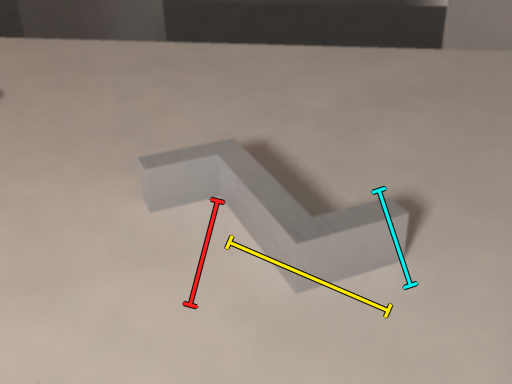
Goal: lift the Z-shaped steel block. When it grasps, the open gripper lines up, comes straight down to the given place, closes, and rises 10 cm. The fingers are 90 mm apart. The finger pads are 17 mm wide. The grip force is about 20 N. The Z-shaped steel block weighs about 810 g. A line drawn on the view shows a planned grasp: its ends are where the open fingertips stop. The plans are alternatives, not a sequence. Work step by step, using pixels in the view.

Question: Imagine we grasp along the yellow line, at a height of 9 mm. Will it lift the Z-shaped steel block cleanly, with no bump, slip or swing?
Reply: Open fingertips: (229, 242) and (388, 310)
Way in: clear.
The fingers overlap it by 20 mm from their tips.
They meet a corner or a slope.
That's too steep for friction to hold.
Answer: No.

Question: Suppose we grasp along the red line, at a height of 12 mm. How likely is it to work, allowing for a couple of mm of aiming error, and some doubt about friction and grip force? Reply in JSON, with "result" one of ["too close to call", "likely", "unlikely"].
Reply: Open fingertips: (190, 305) and (217, 200)
Way in: a finger hits the Z-shaped steel block at (230, 169).
Answer: {"result": "unlikely"}
